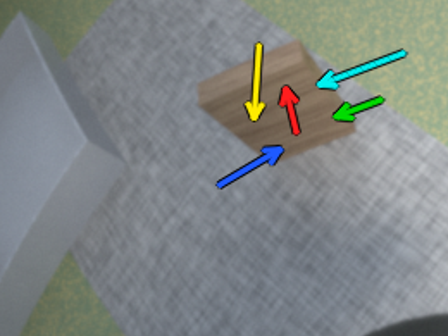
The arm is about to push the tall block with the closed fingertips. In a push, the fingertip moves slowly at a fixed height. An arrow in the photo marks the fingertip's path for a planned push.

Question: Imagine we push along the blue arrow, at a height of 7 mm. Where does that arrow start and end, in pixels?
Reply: From (219, 184) to (279, 149)

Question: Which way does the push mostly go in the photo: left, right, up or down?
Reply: right

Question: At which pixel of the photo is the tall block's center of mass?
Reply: (282, 109)

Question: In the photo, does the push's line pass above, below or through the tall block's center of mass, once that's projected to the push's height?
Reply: Through it

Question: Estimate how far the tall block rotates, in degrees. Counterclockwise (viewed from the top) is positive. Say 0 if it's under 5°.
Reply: 0
